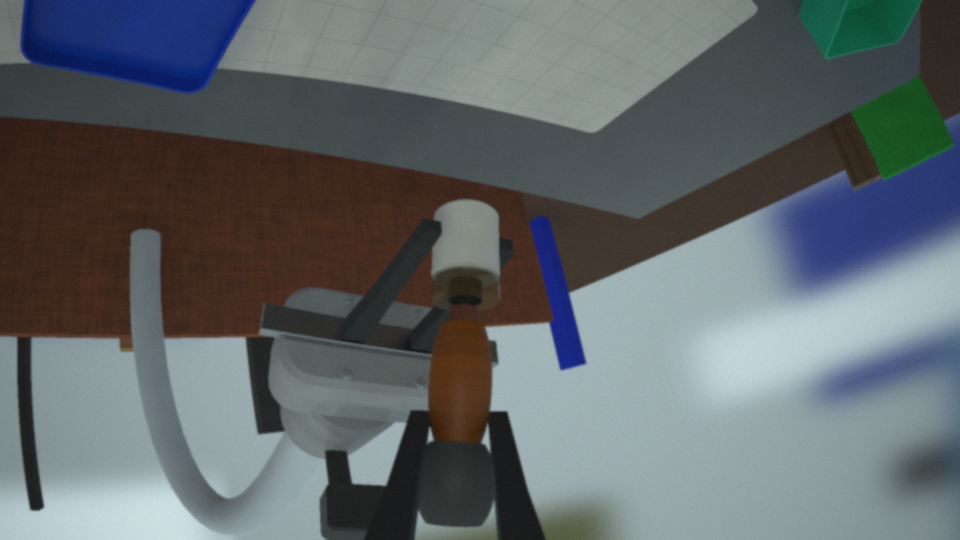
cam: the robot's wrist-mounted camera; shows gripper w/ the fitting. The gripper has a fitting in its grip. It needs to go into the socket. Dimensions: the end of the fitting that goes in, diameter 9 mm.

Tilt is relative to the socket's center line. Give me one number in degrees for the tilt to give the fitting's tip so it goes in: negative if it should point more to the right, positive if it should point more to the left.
+2°
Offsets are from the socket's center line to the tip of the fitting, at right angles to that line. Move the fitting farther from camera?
No
